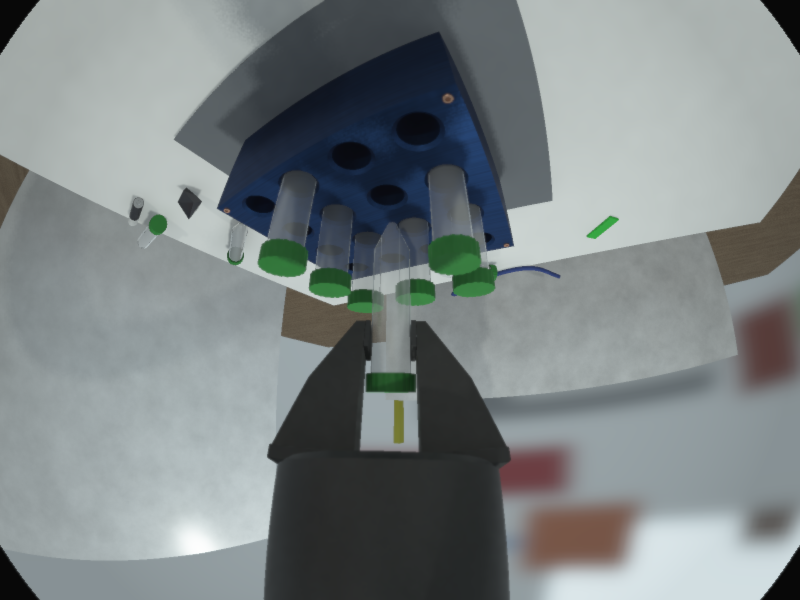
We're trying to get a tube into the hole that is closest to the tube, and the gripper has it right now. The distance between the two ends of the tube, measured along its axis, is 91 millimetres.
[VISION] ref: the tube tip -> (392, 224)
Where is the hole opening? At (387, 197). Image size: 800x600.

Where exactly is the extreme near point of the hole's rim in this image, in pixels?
(387, 186)
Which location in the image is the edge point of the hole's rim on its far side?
(387, 208)
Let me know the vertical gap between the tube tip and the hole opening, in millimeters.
14.0 mm
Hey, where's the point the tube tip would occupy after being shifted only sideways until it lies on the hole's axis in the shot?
(386, 217)
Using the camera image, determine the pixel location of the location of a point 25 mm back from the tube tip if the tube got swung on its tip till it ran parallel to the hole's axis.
(391, 264)
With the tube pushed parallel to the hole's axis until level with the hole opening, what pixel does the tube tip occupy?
(392, 205)
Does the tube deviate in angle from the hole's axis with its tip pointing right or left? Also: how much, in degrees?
0.0°
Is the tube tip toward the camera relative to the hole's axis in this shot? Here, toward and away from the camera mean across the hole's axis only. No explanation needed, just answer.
No
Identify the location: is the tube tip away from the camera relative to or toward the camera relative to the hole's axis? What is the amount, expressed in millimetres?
Away, 6.7 mm
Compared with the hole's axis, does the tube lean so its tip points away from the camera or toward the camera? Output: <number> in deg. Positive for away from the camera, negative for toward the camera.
0.0
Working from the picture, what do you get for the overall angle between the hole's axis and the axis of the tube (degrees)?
0.0°
